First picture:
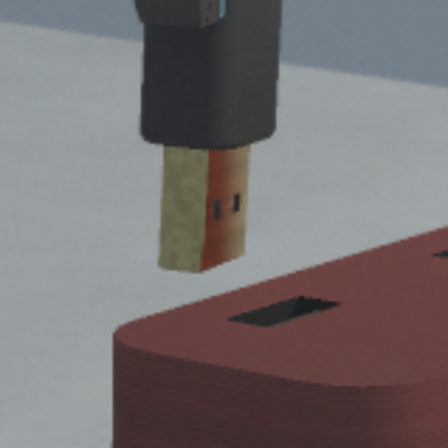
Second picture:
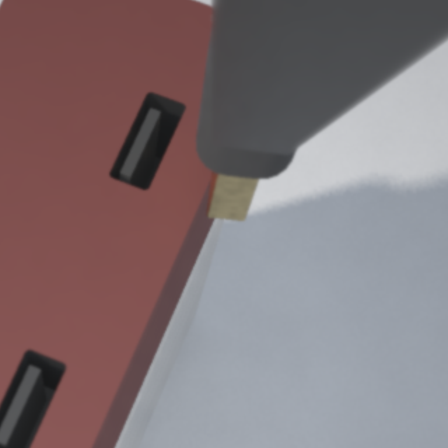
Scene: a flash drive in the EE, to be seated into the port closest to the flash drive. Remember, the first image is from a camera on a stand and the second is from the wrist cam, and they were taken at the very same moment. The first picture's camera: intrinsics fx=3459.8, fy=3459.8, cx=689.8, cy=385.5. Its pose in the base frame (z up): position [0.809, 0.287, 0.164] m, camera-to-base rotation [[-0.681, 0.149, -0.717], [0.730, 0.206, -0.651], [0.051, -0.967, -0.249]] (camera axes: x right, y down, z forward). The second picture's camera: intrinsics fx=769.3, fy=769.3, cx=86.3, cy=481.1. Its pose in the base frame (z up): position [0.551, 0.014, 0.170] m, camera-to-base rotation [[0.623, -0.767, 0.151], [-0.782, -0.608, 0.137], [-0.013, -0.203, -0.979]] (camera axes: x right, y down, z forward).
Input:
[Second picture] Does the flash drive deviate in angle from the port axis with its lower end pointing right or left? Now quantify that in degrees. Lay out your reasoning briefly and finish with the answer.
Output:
Lower end at (231, 171)
10 mm back along its center line: (246, 118)
If it were straight, that would be at (248, 113)
The difference has a component of 1.1 px left
At about 9.85 px/mm, that's 1.1 / 9.85 = 0.1 mm
Its back end leans asin(0.1 / 10) = 1° that way, so its lower end points right
Answer: right, 1°
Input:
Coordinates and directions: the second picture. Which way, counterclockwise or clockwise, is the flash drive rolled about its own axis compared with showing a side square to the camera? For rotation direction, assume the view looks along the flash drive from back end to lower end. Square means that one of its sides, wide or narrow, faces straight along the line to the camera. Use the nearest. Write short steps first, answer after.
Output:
Across its lower end, its midline runs from (211, 169) to (251, 174)
Square to the camera, that would run from (212, 167) to (250, 176)
So it's rolled about 8° counterclockwise
Answer: counterclockwise
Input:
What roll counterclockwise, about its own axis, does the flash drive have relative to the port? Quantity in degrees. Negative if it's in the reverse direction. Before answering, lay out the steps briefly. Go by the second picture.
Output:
Across its lower end, its midline runs from (211, 169) to (251, 174)
Matched to the port, that would run from (213, 165) to (249, 178)
So it's rolled about 15° counterclockwise
Answer: +15
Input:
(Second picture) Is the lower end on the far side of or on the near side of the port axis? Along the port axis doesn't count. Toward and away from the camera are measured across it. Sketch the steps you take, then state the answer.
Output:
The second picture: lower end at (231, 171), port at (147, 140)
The first picture: lower end at (201, 262), port at (285, 311)
Let g be the gap along the axis, d the offset away from the second picture's camera, and s the offset to the right in the second picture
s ≈ 10.3 mm
In the second picture it looks -2.5 mm out along the axis: 0.58 g + 0.81 d - 0.07 s = -2.5
In the first picture it looks 4.5 mm out along the axis: 0.97 g - 0.22 d + 0.09 s = 4.5
Solving: g = 2.7 mm, d = -4.2 mm
Answer: near side
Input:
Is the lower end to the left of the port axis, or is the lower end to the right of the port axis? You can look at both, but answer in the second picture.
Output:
right
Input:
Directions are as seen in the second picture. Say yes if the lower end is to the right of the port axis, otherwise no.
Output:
yes
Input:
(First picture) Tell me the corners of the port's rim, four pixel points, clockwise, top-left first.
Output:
(223, 319), (299, 295), (345, 303), (269, 328)
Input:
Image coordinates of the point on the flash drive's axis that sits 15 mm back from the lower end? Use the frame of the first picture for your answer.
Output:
(209, 107)
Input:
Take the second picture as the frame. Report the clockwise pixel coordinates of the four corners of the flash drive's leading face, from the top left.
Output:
(218, 122), (256, 126), (245, 222), (205, 218)
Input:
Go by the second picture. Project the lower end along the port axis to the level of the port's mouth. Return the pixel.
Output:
(227, 185)
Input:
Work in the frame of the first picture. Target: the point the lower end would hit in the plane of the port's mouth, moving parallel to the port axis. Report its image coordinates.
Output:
(201, 290)
